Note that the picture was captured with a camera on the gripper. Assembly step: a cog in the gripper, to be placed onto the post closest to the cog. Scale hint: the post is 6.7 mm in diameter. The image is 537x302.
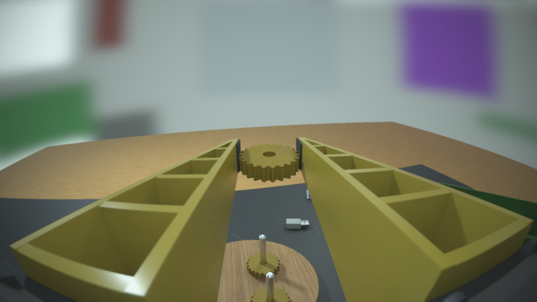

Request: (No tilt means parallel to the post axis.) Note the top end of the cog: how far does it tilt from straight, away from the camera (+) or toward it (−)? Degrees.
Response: -6°
